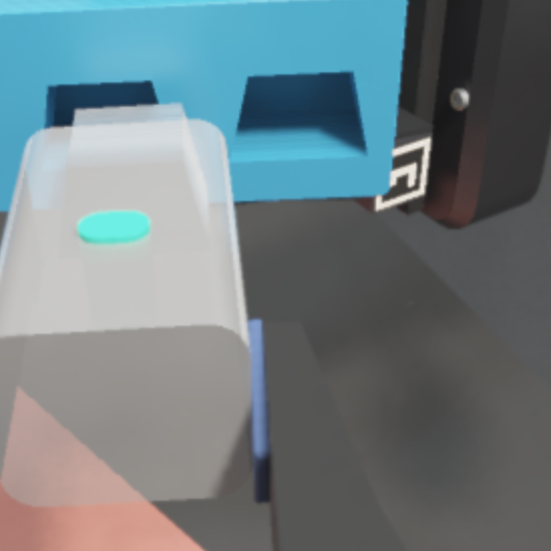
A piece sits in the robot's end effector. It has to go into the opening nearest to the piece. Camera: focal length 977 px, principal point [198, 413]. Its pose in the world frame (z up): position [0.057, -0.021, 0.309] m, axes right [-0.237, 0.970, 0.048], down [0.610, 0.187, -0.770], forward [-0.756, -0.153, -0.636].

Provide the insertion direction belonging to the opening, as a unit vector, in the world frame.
[-0.97, -0.23, 0.04]

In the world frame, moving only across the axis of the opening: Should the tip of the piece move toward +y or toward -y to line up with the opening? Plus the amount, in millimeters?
6 mm -y

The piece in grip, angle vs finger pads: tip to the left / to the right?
left

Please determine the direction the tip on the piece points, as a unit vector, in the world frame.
[-0.96, -0.27, 0.01]

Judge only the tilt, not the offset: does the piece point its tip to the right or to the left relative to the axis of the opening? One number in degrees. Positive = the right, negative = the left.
-2

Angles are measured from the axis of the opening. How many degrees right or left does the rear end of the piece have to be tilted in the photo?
2° left.

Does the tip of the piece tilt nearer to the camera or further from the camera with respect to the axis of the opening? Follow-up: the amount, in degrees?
2 deg further

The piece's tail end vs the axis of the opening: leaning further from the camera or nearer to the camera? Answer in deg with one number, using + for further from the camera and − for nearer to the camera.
-2

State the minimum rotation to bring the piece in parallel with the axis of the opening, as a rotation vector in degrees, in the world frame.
[-1, 2, -2]

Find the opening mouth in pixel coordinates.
[104, 126]

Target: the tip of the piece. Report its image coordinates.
[133, 147]

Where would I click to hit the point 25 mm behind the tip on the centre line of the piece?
[130, 209]

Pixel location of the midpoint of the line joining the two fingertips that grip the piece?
[126, 348]

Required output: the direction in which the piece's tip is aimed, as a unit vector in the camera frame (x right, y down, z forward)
[-0.03, -0.65, 0.76]

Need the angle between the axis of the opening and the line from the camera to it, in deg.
26

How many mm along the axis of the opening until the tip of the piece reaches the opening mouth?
7 mm

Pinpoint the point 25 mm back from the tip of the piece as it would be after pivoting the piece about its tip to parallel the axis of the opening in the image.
[125, 213]

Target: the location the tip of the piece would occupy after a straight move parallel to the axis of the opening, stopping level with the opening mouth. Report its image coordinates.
[134, 132]
